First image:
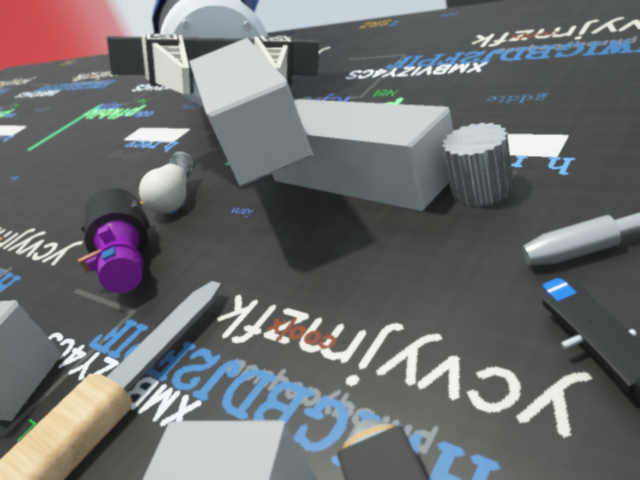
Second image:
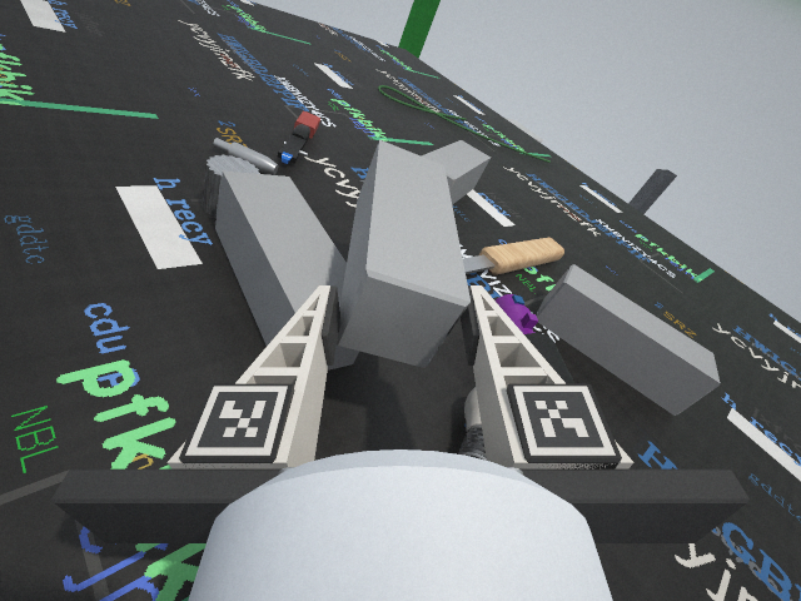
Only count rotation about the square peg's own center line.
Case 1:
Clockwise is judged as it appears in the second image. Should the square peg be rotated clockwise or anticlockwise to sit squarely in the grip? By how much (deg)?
21.9 degrees anticlockwise

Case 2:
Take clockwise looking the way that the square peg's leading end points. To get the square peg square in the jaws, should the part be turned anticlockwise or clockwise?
Anticlockwise

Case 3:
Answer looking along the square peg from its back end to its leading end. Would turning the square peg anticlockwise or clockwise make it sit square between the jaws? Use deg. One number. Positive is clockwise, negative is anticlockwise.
-21.9
